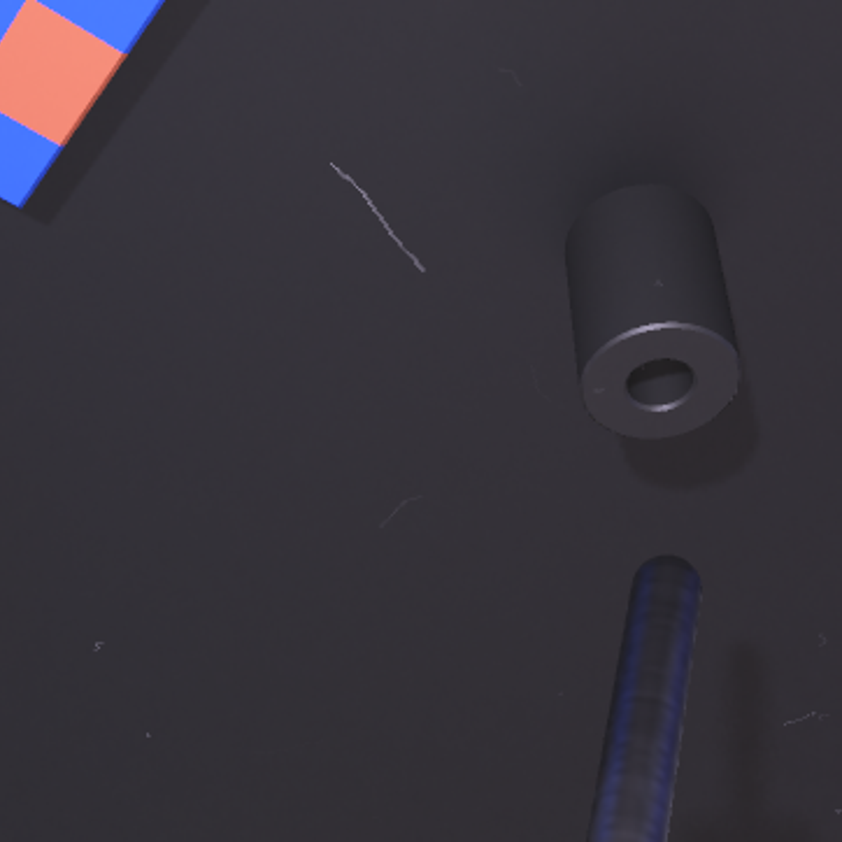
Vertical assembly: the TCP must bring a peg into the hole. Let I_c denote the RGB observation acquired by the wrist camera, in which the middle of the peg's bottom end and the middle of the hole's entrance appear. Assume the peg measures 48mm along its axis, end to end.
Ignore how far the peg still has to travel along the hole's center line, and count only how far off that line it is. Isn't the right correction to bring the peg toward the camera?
No
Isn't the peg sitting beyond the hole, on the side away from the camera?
No
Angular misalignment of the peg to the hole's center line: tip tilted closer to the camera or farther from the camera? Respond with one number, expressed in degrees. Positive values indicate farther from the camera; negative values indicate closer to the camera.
3.5
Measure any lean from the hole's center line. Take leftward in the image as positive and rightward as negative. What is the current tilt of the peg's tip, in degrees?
-12.9°
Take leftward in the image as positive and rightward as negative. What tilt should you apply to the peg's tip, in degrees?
12.9°
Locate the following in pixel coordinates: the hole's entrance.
(660, 385)
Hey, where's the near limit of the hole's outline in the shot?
(657, 362)
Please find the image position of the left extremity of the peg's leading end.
(654, 563)
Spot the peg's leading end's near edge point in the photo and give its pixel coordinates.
(669, 553)
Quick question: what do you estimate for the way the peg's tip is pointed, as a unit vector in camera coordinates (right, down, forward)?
[0.23, -0.78, 0.58]
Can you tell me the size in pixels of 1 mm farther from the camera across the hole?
6.5
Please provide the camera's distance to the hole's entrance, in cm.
17.3 cm
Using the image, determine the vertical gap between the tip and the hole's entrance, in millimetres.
41.5
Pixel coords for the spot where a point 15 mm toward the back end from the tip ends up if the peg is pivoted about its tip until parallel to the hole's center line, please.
(692, 716)
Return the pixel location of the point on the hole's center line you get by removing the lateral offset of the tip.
(708, 703)
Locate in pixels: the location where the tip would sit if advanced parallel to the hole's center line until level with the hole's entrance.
(623, 233)
